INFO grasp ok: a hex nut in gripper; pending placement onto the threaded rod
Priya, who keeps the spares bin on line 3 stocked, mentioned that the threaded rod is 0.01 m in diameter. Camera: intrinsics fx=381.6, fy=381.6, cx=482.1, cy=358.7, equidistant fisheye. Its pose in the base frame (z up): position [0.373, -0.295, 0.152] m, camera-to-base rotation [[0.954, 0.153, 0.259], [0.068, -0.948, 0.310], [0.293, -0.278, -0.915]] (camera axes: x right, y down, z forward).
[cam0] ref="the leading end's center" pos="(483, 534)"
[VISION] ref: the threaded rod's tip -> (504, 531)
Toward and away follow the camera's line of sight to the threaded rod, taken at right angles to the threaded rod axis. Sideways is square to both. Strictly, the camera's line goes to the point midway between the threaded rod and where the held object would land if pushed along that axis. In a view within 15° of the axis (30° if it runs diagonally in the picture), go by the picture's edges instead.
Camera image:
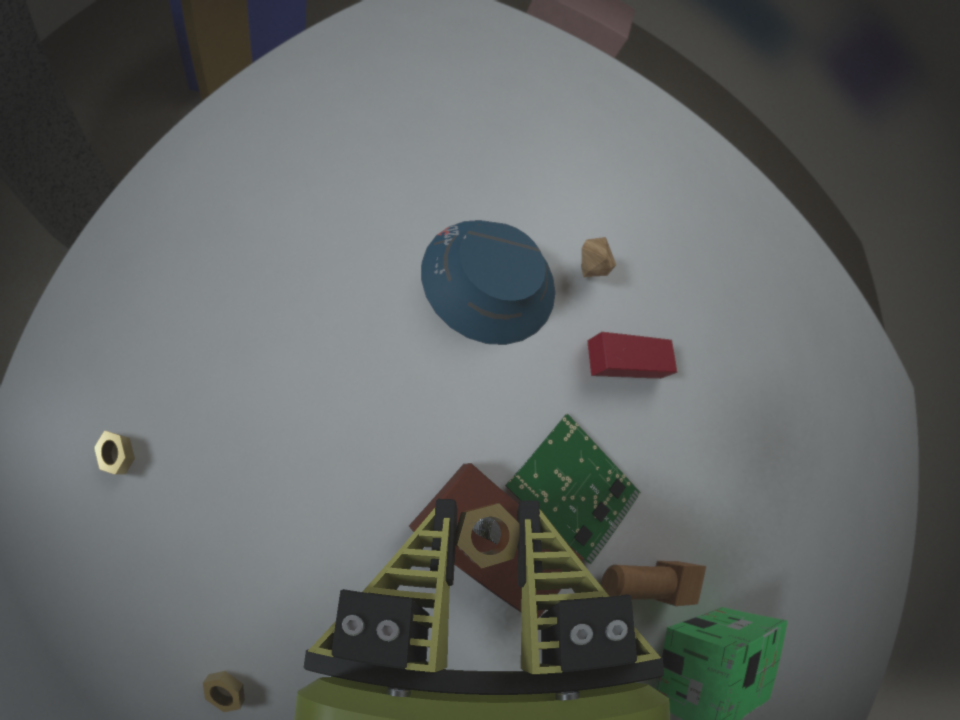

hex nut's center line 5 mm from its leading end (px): (487, 535)
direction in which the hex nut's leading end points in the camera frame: [-0.23, 0.37, 0.90]
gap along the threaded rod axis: 9.4 mm
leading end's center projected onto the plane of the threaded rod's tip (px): (474, 529)

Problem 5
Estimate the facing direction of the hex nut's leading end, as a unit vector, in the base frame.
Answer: [0.07, -0.09, -0.99]

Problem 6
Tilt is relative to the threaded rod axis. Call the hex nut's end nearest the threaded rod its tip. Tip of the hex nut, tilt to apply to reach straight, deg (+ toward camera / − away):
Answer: 6°

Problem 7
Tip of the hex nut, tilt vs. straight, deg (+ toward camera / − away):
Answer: -6°

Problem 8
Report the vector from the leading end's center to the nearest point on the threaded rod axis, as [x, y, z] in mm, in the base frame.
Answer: [10.0, -0.5, 0.0]

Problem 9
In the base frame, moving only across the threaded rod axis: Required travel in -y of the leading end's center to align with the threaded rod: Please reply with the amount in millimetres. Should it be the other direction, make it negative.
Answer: 0.5

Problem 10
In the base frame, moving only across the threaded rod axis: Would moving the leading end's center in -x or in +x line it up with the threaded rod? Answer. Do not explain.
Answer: +x

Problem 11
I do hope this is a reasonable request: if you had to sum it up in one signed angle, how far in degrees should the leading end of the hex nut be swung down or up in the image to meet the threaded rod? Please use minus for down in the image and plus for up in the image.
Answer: +3°

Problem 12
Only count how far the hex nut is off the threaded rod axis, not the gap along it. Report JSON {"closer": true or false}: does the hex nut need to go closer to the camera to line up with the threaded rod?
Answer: {"closer": false}

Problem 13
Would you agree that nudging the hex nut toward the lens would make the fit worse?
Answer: Yes
